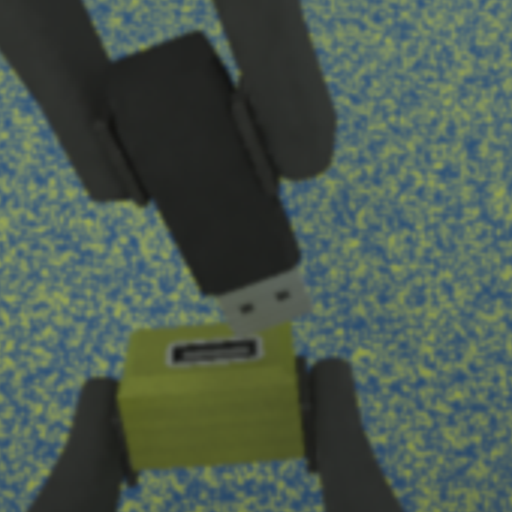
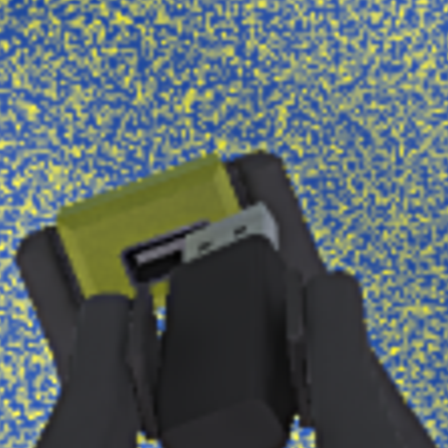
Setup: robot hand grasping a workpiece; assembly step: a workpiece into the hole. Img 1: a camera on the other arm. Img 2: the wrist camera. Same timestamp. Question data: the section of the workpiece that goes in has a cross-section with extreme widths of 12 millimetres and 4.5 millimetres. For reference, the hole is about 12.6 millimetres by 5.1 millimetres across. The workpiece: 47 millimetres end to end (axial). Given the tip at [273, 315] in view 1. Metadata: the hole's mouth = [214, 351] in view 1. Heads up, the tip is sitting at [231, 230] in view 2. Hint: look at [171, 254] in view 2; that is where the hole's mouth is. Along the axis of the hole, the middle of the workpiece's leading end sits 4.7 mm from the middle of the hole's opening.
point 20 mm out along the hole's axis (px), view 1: [197, 231]
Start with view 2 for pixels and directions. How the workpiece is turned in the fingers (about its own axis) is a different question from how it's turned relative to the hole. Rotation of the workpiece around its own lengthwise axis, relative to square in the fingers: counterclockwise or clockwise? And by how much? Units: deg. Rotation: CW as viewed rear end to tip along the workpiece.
counterclockwise, 20 degrees
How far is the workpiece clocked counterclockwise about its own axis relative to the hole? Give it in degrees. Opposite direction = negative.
7
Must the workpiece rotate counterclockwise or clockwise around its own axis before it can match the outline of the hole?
clockwise
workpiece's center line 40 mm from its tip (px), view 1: [178, 110]
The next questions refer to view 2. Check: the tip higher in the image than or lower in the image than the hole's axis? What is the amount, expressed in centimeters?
higher, 0.41 cm
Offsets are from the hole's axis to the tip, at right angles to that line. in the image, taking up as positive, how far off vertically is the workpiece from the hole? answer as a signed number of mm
+4.1 mm
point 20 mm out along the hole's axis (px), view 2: [175, 280]
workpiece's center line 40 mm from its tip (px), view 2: [225, 402]
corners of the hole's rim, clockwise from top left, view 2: [123, 253], [207, 222], [220, 255], [136, 286]
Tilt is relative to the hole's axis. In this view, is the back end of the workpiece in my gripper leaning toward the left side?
Yes
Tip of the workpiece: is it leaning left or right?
Right.
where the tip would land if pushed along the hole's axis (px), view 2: [228, 225]
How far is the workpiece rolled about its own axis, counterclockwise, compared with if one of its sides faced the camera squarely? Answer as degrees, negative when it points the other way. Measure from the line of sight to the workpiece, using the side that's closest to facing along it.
29
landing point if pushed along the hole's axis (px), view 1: [276, 342]
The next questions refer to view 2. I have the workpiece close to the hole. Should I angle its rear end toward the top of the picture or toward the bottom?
Top
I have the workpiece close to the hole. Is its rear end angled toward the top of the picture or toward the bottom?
Bottom
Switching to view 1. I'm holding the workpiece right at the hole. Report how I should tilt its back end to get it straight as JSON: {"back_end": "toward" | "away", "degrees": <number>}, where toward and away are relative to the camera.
{"back_end": "away", "degrees": 17}
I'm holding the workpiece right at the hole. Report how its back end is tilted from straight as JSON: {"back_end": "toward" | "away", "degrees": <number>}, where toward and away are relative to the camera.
{"back_end": "toward", "degrees": 17}
